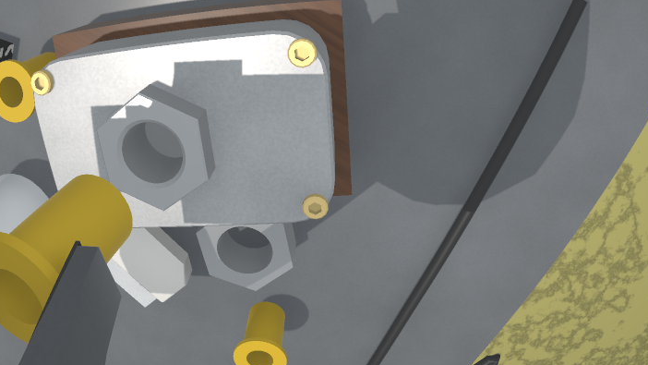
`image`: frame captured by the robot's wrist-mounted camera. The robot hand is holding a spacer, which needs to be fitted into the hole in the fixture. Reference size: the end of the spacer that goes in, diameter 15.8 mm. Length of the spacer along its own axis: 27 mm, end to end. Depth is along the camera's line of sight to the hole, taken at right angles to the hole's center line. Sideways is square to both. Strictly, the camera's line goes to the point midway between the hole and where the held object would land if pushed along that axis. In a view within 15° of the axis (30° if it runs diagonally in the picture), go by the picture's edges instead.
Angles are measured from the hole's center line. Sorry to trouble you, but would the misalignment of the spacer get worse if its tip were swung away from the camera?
No
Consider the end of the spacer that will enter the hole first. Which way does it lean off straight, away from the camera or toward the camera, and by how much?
Toward the camera, 5°
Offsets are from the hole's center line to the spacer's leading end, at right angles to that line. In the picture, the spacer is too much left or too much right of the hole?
Too much left
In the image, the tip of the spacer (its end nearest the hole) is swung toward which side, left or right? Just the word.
right
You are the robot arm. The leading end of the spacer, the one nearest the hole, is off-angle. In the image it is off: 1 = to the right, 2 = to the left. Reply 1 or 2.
1
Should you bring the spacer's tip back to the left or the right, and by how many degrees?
The left, 4°
